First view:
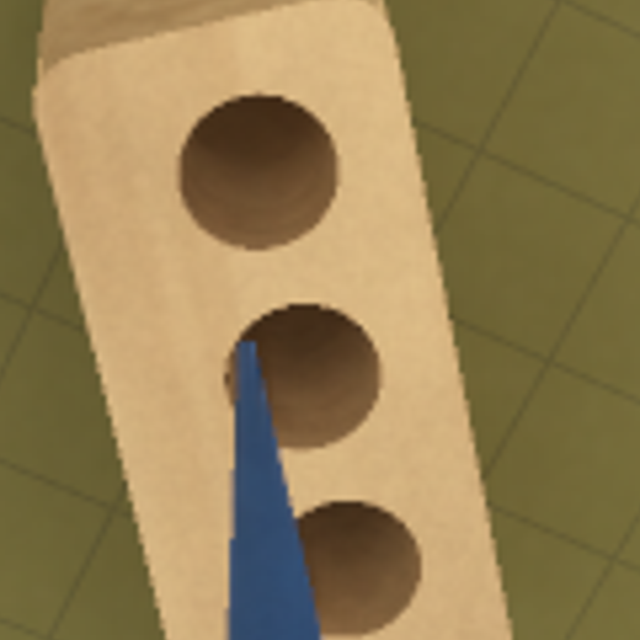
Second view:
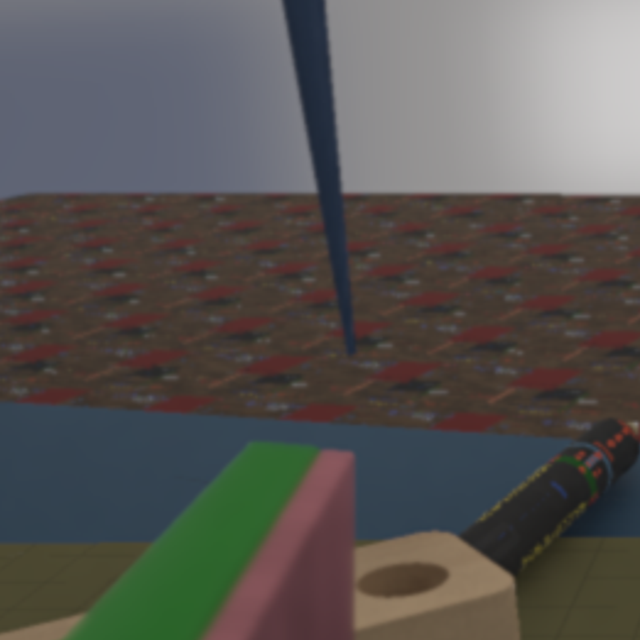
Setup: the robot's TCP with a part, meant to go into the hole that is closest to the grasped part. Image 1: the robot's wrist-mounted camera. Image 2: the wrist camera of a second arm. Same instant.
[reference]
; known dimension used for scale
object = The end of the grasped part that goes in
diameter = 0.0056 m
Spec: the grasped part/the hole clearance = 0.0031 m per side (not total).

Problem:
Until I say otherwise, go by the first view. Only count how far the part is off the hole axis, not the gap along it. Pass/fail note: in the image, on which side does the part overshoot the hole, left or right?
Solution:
Left
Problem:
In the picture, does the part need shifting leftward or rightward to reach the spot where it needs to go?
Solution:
It needs shifting rightward.
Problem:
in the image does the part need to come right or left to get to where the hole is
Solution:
right
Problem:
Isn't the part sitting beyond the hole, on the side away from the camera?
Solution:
Yes
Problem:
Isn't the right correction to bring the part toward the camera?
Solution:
Yes
